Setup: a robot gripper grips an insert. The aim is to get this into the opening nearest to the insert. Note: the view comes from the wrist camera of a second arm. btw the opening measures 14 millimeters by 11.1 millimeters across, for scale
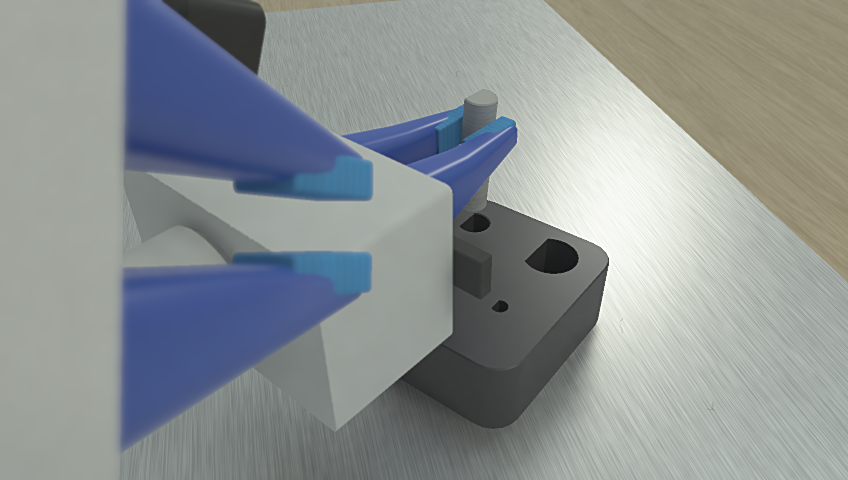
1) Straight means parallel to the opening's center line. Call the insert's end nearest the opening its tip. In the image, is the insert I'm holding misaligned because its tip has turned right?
No
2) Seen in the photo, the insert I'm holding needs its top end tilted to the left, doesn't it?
Yes
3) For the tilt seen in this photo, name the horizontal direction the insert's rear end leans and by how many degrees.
Right, 2.6°
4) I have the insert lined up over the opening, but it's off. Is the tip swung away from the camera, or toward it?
Away from the camera.
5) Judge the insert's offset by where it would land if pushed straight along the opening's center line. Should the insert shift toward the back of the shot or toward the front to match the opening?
Toward the back
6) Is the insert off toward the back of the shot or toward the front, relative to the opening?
Toward the front
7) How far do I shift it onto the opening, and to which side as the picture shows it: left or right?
1.9 mm to the right
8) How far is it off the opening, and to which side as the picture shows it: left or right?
1.9 mm to the left
